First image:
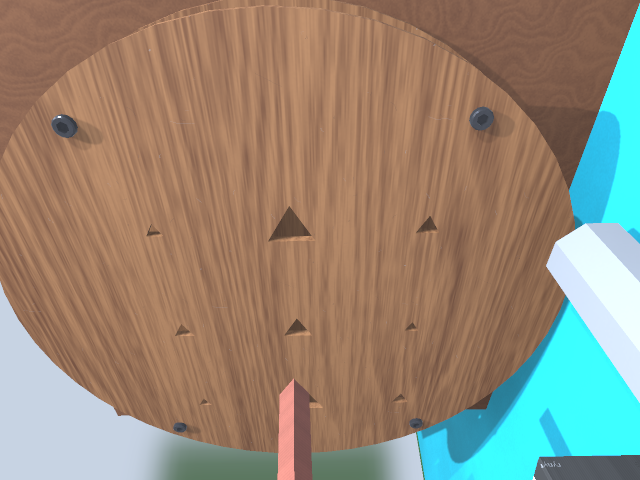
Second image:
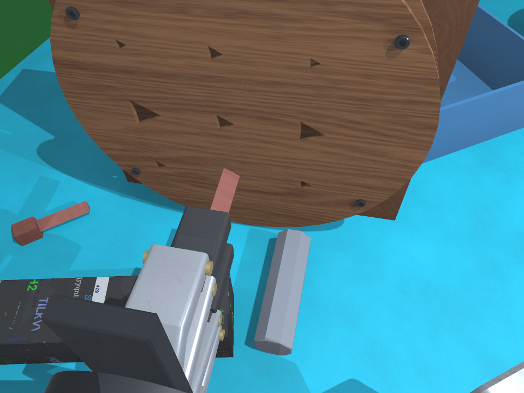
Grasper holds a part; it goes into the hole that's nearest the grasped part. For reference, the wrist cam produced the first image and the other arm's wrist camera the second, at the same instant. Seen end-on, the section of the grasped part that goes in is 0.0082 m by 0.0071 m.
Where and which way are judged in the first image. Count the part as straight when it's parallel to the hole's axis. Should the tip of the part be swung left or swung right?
It should be swung right.
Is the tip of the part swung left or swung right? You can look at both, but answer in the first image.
It's swung left.
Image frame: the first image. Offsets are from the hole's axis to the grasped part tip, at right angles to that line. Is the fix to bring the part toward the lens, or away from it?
Away from the lens, 11.0 mm.
